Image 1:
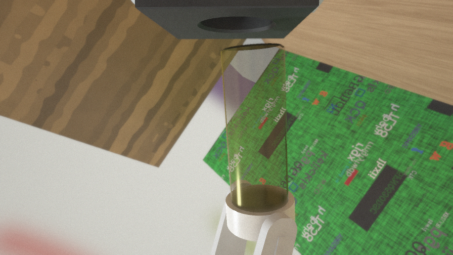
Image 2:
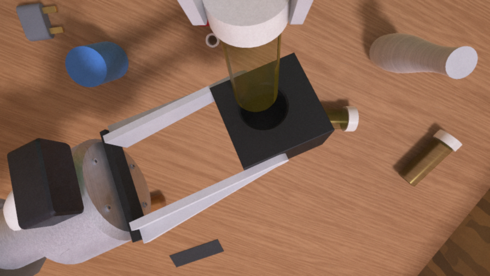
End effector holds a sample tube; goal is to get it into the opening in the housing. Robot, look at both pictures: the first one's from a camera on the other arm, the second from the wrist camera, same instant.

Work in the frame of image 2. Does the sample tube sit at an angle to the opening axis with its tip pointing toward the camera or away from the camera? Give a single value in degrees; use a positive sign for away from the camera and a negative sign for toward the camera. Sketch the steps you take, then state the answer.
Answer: If it were straight, the sample tube would be seen about 23° from end-on
It's seen about 27° from end-on
Its back end leans 27 - 23 = 4° away from the camera, so its tip points toward the camera
=> -4
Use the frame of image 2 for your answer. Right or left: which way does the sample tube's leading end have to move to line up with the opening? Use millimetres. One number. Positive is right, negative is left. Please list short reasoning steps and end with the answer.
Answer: Tip at (255, 92), opening at (263, 105)
Gap along the axis ≈ 9.2 mm
Pushed straight in, it lands at (256, 97)
Its miss has a component of 6.2 px left
Scale that way ≈ 1.5 px/mm
Offset = 6.2 / 1.5 = 4.1 mm
=> 4.1
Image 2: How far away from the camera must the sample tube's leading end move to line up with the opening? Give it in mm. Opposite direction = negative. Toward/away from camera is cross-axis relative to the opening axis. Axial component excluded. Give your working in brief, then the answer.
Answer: Image 2: tip at (255, 92), opening at (263, 105)
Image 1: tip at (252, 47), opening at (236, 25)
Let g be the gap along the axis, d the offset away from image 2's camera, and s the offset to the right in image 2
s ≈ -4.1 mm
In image 2 it looks 8.5 mm out along the axis: 0.35 g + 0.94 d + 0.03 s = 8.5
In image 1 it looks 8.7 mm out along the axis: 0.98 g + 0.07 d + 0.18 s = 8.7
Solving: g = 9.2 mm, d = 5.7 mm
=> -5.7
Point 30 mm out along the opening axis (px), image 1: (236, 95)
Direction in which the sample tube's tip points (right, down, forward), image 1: [-0.07, -0.98, -0.19]
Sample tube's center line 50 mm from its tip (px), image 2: (251, 44)
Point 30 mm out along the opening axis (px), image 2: (262, 87)
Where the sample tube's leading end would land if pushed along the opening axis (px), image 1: (252, 24)
